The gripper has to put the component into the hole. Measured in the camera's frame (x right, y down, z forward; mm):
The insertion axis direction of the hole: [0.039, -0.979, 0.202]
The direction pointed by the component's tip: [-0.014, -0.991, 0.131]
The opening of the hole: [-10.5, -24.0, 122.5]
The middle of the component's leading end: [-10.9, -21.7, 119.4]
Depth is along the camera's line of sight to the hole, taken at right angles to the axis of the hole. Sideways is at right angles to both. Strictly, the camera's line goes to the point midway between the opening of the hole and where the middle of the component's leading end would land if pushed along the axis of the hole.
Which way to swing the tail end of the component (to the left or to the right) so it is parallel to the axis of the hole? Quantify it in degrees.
left, 3°
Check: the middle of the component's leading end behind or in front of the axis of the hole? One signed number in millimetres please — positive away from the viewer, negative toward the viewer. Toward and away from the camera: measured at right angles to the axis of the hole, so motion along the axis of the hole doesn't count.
-2.5
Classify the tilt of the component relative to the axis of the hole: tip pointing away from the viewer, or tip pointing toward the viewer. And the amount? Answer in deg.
toward, 4°
